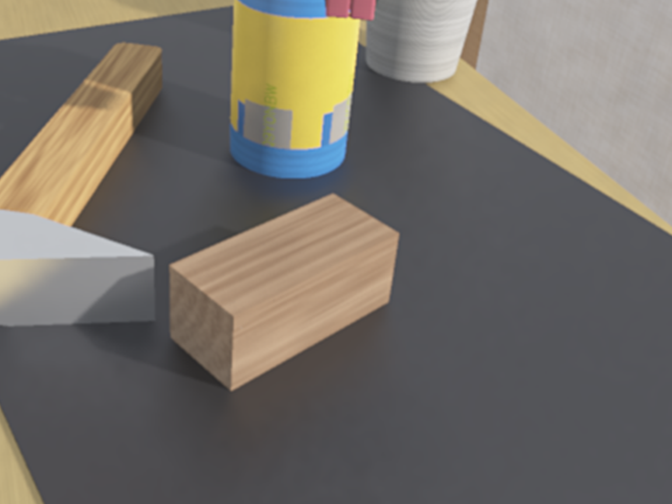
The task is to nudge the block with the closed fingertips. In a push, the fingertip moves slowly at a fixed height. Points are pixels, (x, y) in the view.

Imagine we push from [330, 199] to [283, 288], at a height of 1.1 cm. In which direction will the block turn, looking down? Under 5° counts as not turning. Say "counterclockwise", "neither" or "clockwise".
clockwise
